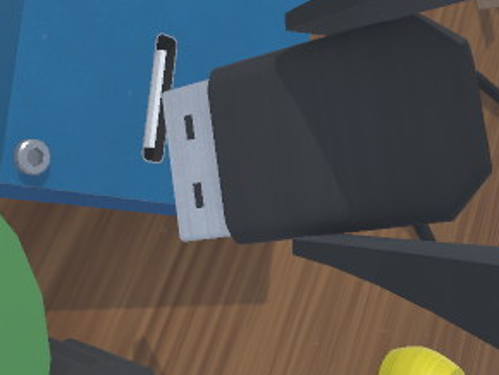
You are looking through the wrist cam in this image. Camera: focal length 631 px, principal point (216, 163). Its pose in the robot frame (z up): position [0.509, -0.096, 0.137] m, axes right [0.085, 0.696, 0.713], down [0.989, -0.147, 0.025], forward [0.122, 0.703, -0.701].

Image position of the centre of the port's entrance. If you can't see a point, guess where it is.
(160, 98)
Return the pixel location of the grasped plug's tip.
(178, 166)
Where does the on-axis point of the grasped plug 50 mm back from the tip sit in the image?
(458, 110)
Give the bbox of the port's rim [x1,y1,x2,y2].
[142, 33, 176, 163]
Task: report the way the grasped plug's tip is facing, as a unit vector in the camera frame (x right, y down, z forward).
[-0.84, 0.16, 0.52]
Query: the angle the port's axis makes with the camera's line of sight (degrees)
40°
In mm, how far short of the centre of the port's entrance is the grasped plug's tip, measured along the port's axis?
21.6 mm
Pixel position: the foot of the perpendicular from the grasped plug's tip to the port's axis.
(230, 93)
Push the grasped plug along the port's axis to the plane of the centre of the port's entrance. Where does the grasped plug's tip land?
(108, 163)
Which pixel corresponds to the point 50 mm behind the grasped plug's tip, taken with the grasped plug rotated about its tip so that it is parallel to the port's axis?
(436, 177)
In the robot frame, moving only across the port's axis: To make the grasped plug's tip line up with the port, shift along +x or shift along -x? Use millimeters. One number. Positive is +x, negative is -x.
-12.3
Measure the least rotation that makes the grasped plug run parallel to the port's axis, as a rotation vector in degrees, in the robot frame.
[14, 9, 0]
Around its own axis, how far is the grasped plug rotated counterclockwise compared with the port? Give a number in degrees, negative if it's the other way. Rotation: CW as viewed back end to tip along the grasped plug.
8
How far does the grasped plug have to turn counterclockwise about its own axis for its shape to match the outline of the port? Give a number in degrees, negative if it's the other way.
-8
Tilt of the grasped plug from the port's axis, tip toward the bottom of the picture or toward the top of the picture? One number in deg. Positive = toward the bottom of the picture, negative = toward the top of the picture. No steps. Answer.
10
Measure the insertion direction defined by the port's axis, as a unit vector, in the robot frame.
[0.00, 0.00, -1.00]
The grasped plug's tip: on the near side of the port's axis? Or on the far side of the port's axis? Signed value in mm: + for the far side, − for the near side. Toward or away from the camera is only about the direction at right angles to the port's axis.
-14.5
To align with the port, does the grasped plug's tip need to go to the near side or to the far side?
far side
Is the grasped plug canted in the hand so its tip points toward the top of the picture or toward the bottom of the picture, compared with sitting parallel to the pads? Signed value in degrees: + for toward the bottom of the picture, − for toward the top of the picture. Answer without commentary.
8
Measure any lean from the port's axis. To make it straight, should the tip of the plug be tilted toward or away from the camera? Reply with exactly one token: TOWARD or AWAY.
AWAY
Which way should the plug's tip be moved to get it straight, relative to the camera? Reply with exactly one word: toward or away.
away
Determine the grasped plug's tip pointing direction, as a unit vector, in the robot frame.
[0.15, -0.24, -0.96]
